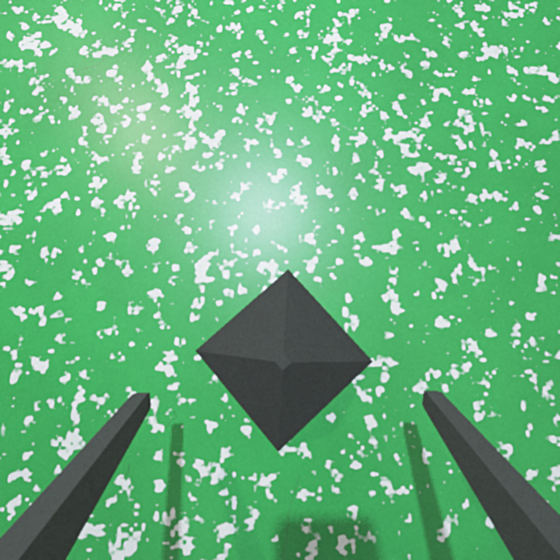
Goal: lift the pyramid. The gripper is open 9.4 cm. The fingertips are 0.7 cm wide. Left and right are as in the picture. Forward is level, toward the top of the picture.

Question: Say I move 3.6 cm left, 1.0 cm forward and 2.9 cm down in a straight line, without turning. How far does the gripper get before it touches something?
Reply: About 3.6 cm
